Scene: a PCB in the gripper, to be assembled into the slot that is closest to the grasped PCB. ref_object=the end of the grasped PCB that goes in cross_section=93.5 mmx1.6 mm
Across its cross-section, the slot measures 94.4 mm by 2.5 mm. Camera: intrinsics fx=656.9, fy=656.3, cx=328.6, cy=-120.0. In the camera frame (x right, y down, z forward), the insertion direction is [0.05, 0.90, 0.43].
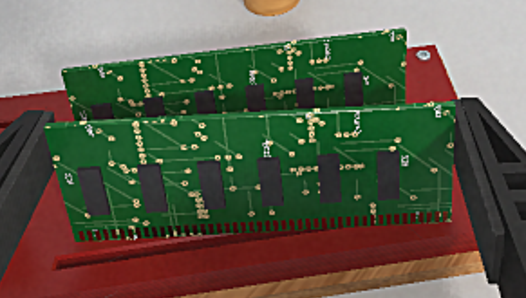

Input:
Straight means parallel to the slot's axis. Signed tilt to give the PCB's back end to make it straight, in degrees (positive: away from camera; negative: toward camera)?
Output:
-3°

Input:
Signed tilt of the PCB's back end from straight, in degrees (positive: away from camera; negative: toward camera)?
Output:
+3°

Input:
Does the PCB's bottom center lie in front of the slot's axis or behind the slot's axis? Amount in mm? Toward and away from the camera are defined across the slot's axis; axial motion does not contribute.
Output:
0 mm

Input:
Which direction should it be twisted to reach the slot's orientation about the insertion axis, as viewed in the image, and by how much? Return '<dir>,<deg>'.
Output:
counterclockwise,6

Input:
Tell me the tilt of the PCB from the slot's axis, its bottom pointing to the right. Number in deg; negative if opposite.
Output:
-1

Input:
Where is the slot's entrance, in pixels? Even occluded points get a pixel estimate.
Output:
(251, 234)

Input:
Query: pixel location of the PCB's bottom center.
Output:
(263, 229)

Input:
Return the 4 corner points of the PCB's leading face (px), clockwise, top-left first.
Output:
(87, 236), (440, 217), (441, 222), (85, 242)

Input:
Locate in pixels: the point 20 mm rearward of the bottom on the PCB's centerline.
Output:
(256, 169)

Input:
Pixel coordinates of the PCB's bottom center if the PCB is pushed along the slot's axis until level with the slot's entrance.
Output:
(263, 230)

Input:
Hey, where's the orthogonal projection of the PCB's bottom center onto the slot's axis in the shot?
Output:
(251, 233)
